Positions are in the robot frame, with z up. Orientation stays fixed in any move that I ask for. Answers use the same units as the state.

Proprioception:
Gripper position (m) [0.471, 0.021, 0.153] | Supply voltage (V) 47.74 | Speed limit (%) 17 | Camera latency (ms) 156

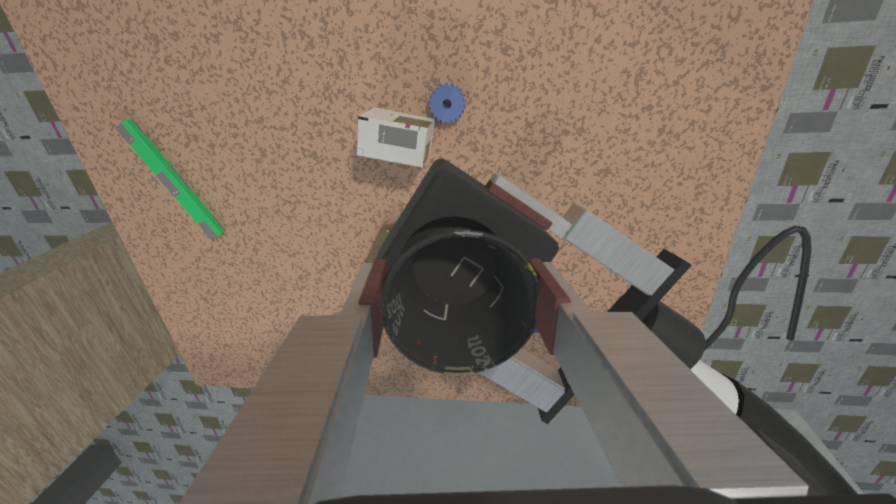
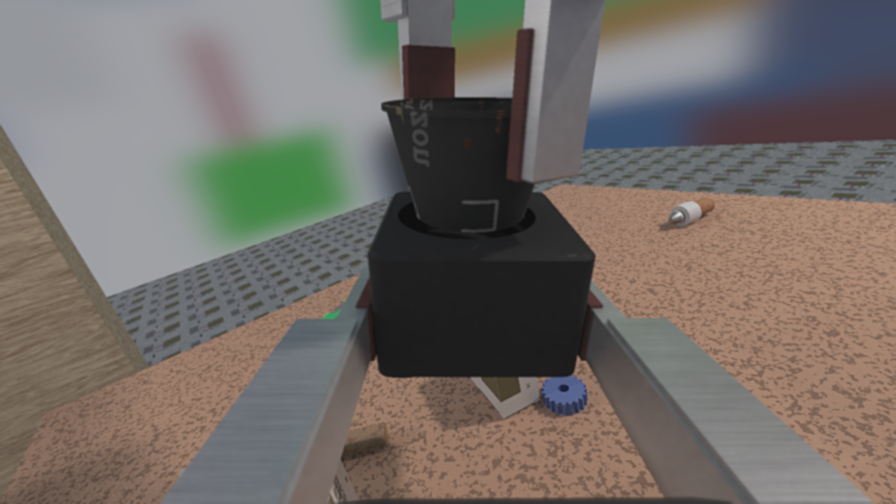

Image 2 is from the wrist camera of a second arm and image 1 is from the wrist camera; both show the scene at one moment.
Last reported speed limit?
17%
